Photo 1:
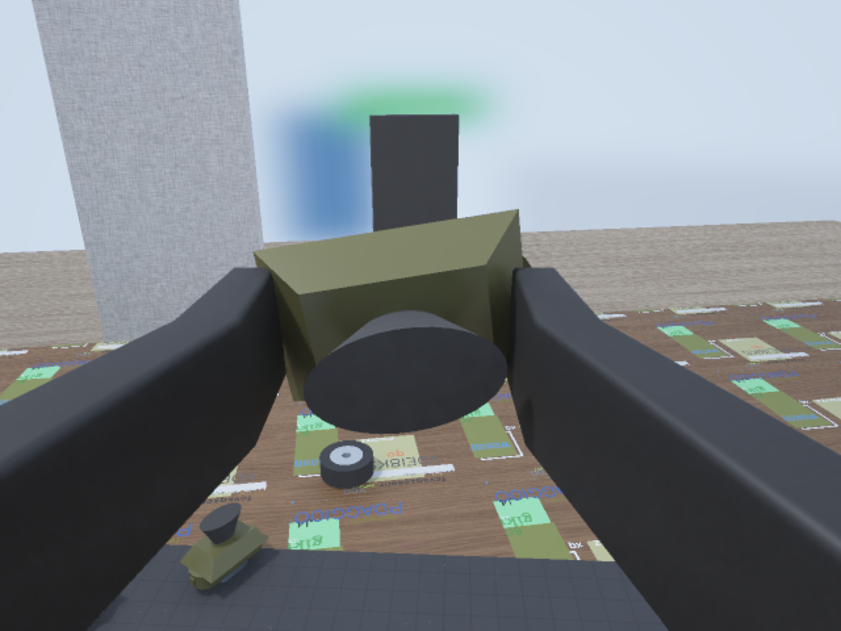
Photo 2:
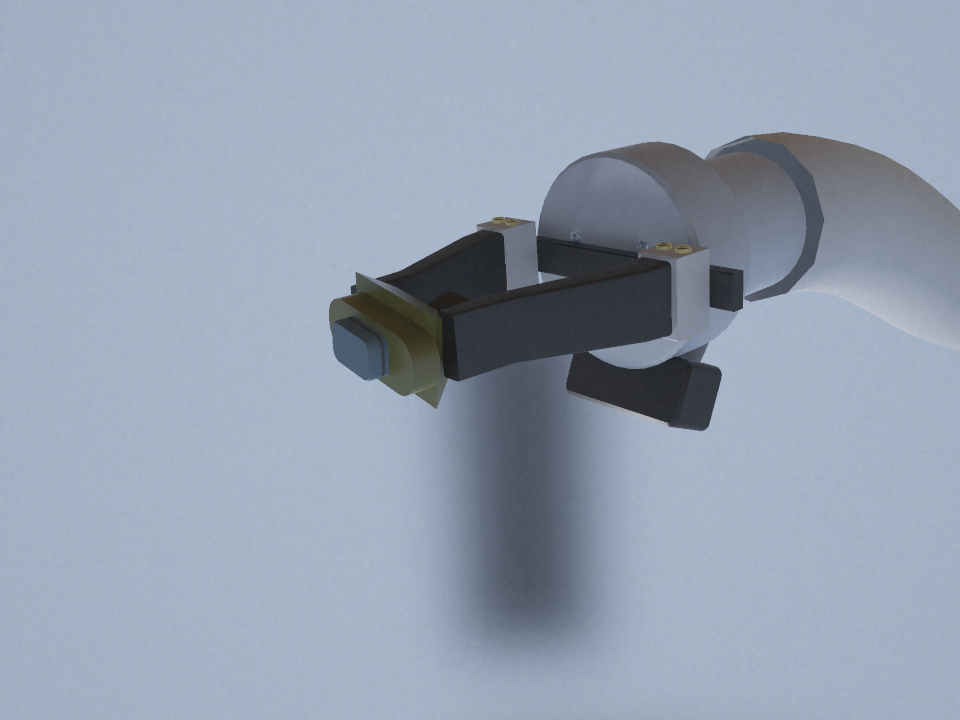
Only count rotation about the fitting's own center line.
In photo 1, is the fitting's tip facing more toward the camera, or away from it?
away

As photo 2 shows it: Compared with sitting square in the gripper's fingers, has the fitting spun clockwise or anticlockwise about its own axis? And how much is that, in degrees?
clockwise, 8.3°
